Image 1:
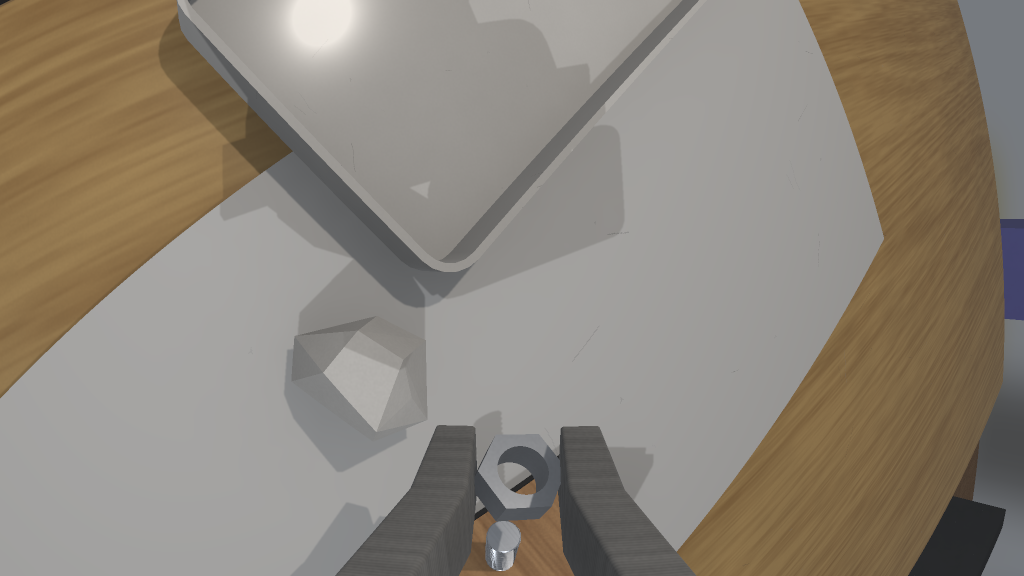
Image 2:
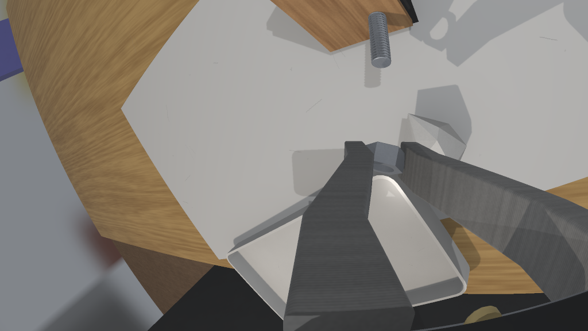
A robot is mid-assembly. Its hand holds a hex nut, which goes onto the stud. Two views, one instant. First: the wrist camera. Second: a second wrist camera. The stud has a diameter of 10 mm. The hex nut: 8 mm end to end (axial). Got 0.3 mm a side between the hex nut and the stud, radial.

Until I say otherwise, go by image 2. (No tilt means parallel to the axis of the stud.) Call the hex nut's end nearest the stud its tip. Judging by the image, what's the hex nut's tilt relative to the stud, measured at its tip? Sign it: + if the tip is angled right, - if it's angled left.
13°
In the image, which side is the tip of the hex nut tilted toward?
Right
